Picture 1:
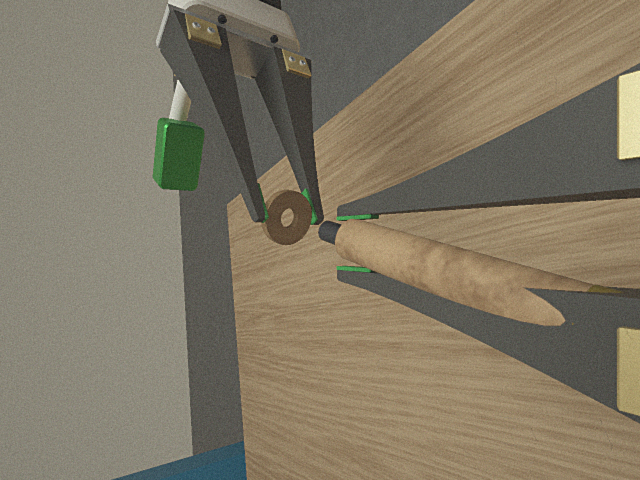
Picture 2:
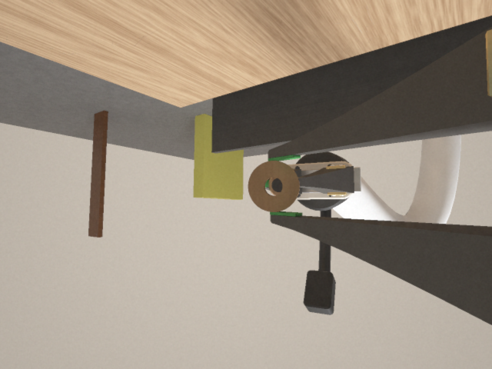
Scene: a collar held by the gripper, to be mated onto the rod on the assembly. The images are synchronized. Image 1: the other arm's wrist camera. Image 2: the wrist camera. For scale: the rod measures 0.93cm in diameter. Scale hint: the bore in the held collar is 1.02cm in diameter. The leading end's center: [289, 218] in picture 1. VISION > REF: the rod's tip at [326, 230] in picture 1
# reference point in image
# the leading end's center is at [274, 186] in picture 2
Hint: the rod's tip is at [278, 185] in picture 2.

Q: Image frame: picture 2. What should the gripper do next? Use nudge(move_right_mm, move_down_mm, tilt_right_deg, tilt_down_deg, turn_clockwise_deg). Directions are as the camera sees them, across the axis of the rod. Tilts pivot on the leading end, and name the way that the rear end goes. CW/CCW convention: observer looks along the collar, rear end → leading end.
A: nudge(0.0, -0.3, 1, 1, 0)
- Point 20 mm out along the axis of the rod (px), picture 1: [300, 221]
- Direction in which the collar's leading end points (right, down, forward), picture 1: [0.60, 0.22, -0.77]
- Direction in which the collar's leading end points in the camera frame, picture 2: [0.22, -0.01, 0.98]
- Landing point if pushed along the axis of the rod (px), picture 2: [278, 185]
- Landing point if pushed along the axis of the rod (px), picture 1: [326, 230]

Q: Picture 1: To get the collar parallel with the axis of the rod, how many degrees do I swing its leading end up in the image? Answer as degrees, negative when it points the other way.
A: -1
